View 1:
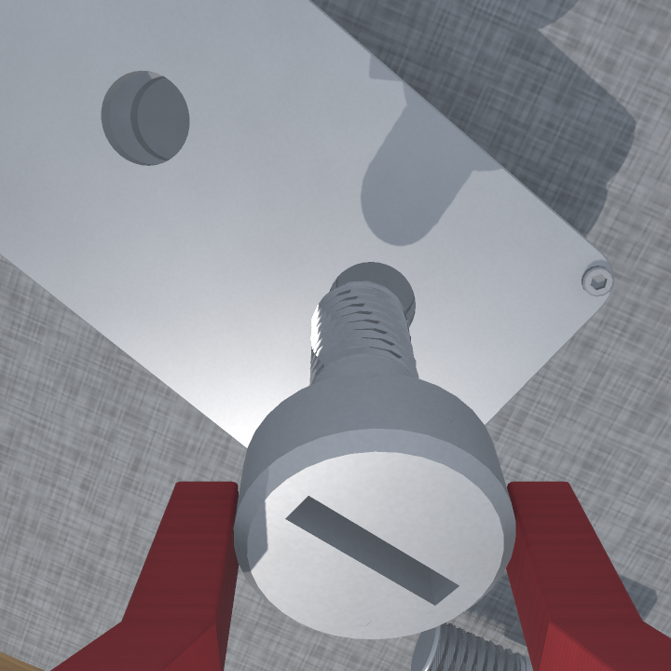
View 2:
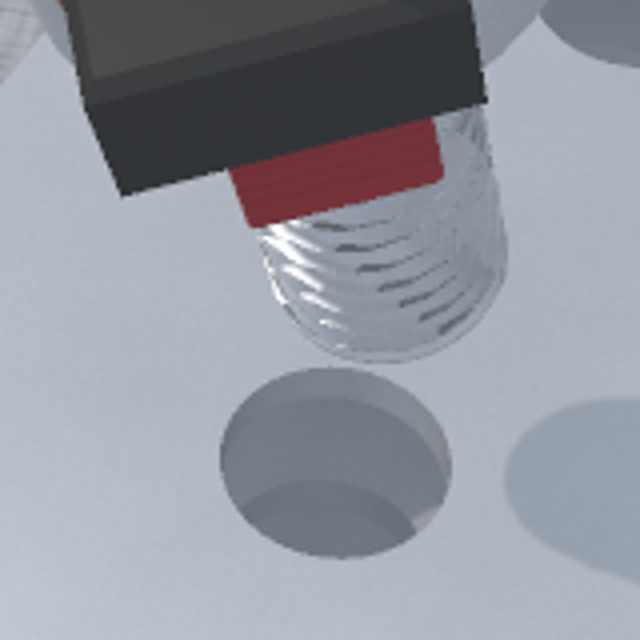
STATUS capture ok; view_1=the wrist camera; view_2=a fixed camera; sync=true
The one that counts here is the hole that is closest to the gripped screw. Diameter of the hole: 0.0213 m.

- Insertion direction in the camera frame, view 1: [0.11, -0.27, 0.96]
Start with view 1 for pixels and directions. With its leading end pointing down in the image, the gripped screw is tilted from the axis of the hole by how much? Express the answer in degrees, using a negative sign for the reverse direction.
-13.7
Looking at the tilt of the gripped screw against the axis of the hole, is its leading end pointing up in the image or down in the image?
Up
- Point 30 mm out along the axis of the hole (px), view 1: (362,339)
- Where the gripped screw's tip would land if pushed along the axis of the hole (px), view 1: (368,293)
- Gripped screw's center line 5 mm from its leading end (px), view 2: (383,234)
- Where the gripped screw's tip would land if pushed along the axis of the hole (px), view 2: (365,449)
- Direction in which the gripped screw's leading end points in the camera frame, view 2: [0.16, 0.42, 0.89]
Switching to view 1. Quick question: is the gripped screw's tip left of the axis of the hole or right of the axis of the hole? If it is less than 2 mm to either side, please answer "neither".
neither
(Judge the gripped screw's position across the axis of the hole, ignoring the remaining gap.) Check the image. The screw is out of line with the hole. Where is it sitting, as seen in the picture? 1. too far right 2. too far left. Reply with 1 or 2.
2
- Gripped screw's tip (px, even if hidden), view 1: (359,322)
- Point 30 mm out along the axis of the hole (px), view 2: (361,254)
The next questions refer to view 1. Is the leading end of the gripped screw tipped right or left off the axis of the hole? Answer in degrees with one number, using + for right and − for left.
-6.1
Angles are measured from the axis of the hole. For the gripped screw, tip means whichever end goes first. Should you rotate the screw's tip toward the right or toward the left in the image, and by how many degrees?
Toward the right, 6.1°
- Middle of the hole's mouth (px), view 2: (335,460)
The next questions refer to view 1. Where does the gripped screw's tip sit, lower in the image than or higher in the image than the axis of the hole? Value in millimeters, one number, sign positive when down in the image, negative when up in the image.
-2.9
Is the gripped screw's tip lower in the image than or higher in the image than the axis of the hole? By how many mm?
Higher, 2.9 mm
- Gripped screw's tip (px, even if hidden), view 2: (390,264)
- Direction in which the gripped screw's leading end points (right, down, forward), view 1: [0.00, -0.49, 0.87]
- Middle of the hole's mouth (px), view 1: (371,305)
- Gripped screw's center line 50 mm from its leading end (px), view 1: (370,482)
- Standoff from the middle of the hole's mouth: 27.1 mm
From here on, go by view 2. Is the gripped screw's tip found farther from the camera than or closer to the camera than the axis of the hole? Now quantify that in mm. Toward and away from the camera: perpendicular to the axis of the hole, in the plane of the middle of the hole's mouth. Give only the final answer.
Farther, 1.7 mm
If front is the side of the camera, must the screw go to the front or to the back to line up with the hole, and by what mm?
To the front, 1.7 mm.
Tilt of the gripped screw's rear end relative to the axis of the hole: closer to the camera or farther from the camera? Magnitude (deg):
Closer, 10.3°
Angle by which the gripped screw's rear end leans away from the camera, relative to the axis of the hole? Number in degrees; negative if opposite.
-10.3
